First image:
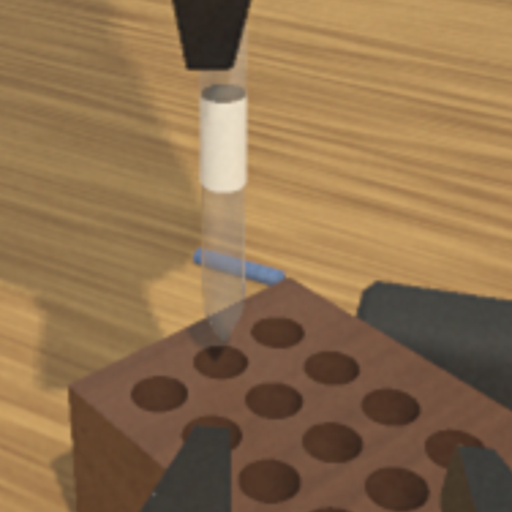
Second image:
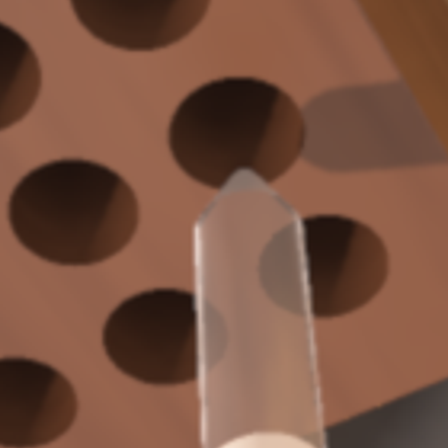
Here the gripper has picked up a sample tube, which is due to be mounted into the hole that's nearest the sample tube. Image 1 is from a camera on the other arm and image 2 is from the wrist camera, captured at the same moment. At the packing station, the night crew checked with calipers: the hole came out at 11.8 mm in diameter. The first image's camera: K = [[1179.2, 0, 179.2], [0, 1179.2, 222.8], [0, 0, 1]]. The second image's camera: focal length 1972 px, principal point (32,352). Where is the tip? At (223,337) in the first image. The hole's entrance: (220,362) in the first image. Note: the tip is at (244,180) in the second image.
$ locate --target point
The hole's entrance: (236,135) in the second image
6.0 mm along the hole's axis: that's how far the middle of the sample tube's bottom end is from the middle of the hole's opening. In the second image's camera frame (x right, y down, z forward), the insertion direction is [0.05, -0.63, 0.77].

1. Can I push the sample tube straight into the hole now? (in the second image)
Yes. It's lined up and straight, so push it straight in.
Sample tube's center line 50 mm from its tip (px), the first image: (223,120)
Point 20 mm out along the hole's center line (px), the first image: (221,283)
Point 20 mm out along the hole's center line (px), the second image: (243,275)
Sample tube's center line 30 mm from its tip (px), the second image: (261,413)
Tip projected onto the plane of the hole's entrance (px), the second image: (242,140)
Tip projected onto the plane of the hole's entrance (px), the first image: (223,360)
